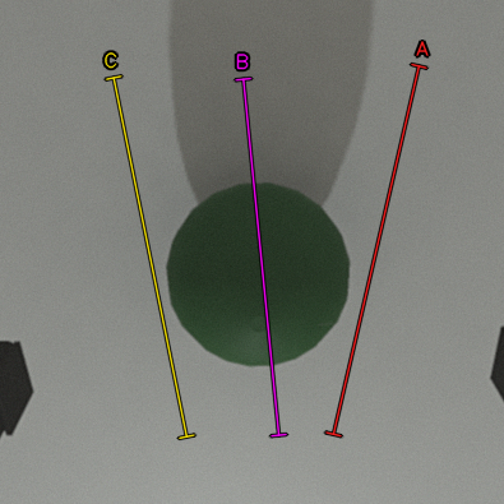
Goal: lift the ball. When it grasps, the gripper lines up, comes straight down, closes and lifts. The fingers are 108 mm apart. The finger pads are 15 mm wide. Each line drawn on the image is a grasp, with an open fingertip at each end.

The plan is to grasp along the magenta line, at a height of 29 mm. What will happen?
It's held firmly, and lifts cleanly.
